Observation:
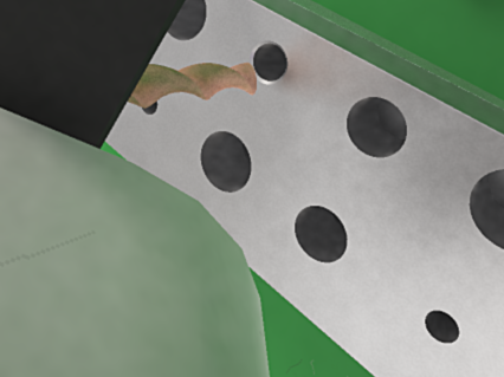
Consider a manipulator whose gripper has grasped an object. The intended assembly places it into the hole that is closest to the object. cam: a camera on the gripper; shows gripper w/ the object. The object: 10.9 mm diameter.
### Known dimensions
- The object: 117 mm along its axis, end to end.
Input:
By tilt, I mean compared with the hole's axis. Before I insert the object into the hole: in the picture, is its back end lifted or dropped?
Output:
Lifted

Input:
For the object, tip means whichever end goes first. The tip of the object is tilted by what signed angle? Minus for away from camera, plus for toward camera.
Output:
-3°

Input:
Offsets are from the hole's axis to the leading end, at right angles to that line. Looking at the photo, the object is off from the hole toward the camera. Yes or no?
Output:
No

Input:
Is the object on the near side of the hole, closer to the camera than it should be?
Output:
No

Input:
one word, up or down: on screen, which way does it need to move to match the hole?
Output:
up

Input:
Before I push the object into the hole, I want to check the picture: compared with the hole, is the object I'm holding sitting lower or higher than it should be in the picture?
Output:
lower

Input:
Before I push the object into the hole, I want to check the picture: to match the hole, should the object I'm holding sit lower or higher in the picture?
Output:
higher
